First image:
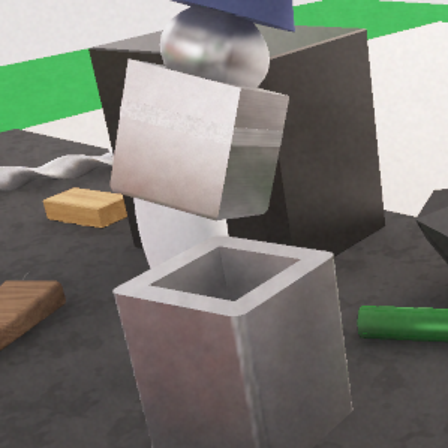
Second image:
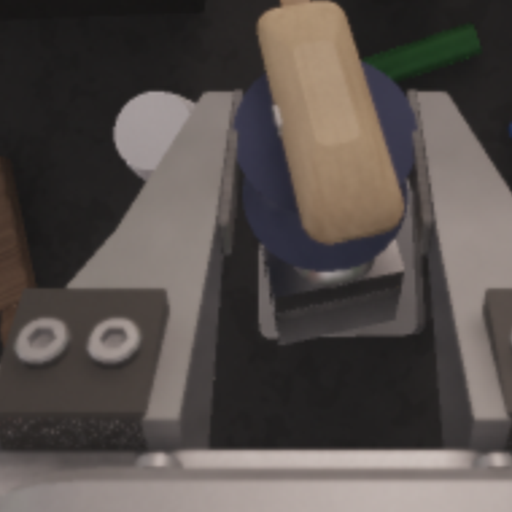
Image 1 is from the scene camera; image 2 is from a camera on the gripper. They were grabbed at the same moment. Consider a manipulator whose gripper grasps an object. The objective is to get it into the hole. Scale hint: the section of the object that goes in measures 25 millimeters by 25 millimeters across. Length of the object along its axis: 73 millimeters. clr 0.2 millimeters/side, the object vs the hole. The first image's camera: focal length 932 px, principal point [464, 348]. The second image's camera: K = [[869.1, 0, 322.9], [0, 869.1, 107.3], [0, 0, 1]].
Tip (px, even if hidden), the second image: [324, 280]
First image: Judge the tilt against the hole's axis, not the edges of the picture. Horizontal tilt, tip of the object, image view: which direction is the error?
Left
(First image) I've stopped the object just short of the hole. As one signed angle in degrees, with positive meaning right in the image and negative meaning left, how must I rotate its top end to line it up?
-20°
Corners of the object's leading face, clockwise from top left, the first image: [113, 191], [170, 188], [263, 214], [215, 220]
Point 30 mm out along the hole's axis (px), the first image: [203, 147]
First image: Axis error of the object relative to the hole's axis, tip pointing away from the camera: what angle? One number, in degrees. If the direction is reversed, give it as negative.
-8
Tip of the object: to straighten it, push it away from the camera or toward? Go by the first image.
Away
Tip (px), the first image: [191, 203]
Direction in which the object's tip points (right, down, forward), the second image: [0.00, 0.56, 0.83]
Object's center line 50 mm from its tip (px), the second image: [325, 166]
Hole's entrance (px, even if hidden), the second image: [335, 255]
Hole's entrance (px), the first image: [226, 271]
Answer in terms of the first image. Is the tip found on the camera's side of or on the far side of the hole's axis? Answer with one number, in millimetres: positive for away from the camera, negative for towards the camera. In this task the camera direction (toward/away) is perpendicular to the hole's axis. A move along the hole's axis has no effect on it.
-5.2
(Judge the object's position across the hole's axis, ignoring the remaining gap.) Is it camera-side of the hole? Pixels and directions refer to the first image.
Yes.
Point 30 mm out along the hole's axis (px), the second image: [315, 244]
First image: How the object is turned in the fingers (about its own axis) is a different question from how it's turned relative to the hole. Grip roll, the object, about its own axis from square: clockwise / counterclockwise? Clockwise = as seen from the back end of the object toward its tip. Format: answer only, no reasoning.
Counterclockwise
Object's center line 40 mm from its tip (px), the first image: [223, 17]
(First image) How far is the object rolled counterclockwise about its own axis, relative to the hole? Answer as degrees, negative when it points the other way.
13
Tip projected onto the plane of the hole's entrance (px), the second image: [337, 285]
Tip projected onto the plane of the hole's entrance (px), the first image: [207, 283]
